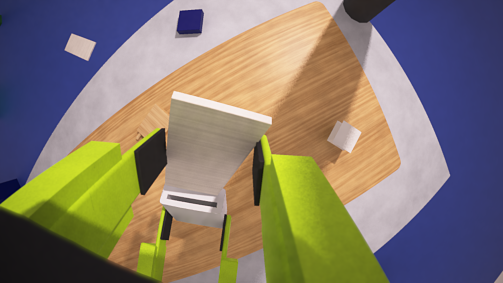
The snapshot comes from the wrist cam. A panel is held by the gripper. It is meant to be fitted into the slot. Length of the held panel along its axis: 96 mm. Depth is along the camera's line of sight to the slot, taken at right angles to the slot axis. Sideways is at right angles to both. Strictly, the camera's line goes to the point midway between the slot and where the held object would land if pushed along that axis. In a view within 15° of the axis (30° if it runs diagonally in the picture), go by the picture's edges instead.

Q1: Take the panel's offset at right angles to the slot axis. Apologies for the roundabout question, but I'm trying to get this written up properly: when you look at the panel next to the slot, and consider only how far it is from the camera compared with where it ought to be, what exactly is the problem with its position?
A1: It's too far from the camera

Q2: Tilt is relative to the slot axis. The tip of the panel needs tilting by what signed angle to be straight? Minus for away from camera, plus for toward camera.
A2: +10.6°

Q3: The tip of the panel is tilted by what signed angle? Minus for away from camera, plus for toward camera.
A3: -10.6°

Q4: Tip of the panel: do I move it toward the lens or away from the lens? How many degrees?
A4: Toward the lens, 10.6°

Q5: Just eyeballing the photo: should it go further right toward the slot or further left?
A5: It should go further left.

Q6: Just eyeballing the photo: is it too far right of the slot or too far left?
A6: It's too far right.

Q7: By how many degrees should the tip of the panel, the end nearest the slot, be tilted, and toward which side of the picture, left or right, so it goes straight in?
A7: 13.2° to the right

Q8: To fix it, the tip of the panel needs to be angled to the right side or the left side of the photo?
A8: It needs to be angled to the right side.

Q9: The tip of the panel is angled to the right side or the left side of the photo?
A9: It is angled to the left side.

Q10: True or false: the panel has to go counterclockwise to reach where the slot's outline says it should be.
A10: False.

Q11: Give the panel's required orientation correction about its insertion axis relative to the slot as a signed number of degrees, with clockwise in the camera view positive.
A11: 4.0°
